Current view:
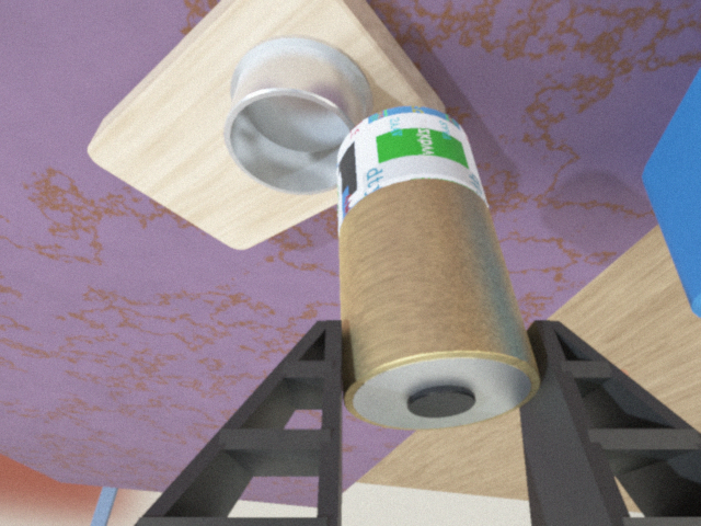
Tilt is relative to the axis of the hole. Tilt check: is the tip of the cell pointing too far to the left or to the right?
left
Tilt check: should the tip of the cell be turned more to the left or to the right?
right
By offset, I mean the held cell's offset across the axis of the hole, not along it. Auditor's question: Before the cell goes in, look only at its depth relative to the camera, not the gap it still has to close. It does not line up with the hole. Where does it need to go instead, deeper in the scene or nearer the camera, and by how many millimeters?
Deeper in the scene, 6.8 mm
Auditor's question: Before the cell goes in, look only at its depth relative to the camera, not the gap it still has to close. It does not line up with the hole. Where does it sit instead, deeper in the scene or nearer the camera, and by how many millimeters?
Nearer the camera, 6.8 mm
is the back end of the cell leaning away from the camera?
no
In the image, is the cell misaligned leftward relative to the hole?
No
